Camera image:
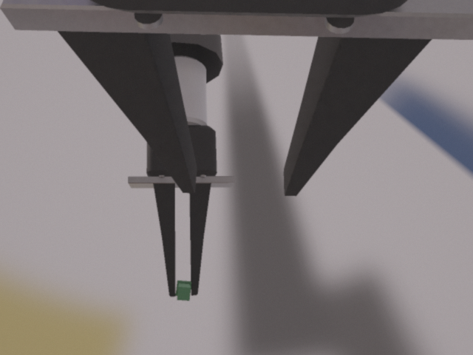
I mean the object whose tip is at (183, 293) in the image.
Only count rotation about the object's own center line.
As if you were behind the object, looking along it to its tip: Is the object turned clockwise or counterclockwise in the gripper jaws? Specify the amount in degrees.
counterclockwise, 7 degrees
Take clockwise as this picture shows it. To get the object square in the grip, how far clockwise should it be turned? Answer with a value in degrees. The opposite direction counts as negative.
-7
